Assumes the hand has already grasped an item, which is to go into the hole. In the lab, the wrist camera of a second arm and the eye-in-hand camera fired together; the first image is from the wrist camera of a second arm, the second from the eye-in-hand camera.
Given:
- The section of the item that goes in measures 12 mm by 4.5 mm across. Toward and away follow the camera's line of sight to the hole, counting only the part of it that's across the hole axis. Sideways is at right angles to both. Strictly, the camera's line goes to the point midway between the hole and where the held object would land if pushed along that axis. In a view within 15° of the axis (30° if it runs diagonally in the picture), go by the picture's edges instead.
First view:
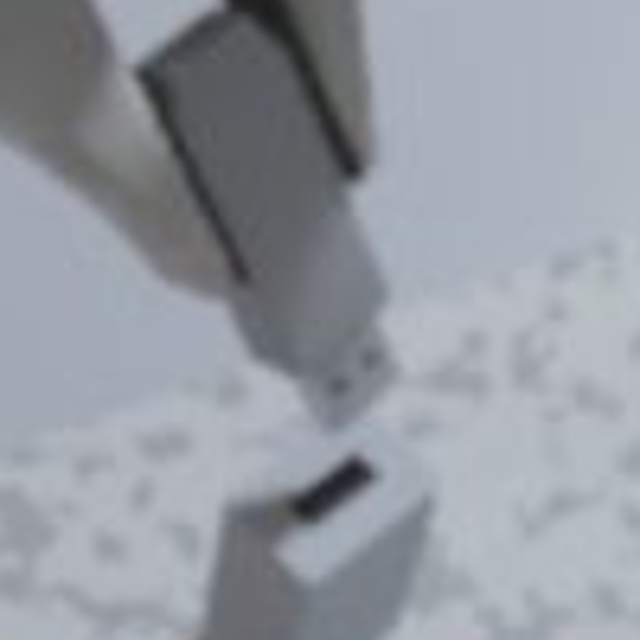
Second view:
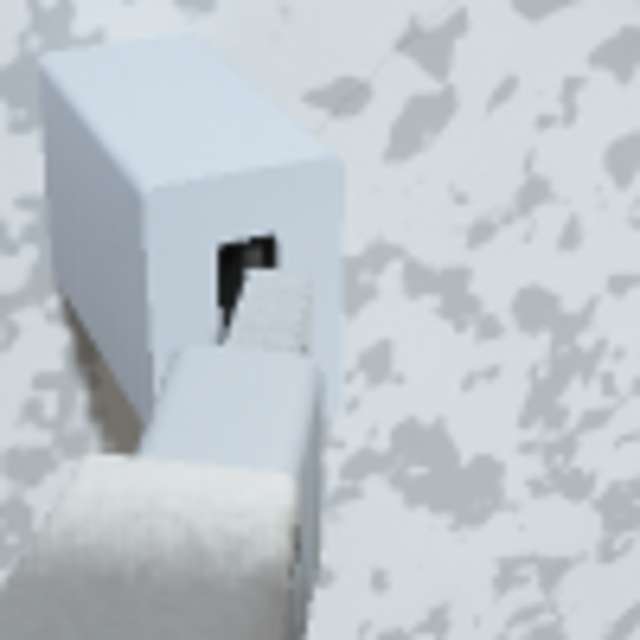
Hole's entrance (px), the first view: [333, 490]
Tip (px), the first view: [359, 403]
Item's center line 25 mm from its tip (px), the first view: [284, 242]
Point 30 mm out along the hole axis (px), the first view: [366, 349]
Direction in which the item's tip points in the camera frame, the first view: [0.38, 0.76, 0.52]
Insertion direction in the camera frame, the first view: [-0.09, 0.59, 0.80]
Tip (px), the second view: [282, 339]
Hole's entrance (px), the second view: [248, 310]
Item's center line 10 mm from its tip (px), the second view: [256, 432]
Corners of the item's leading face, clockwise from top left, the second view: [249, 264], [314, 271], [313, 408], [252, 402]
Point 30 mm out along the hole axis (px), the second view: [422, 516]
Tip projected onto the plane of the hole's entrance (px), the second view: [220, 265]
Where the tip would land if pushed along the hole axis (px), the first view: [346, 459]

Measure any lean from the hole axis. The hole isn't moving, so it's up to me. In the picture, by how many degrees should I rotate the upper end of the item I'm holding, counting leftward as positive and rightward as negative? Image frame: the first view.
-31°

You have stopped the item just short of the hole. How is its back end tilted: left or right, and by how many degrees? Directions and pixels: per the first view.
Left, 31°

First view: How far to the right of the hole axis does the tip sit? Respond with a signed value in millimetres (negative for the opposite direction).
0.7

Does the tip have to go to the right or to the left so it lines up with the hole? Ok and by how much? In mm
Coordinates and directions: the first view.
0.7 mm left

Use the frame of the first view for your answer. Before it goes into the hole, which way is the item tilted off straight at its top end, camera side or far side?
Far side

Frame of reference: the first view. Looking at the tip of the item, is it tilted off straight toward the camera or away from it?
Toward

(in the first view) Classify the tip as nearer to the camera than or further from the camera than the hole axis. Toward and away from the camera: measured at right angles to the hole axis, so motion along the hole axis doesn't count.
Further

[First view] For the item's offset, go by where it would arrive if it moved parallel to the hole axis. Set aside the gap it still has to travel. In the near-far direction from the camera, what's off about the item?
It's too far from the camera.

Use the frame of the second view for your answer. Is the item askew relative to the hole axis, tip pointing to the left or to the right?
Right

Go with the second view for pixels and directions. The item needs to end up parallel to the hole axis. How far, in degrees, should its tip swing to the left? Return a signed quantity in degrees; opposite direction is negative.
31
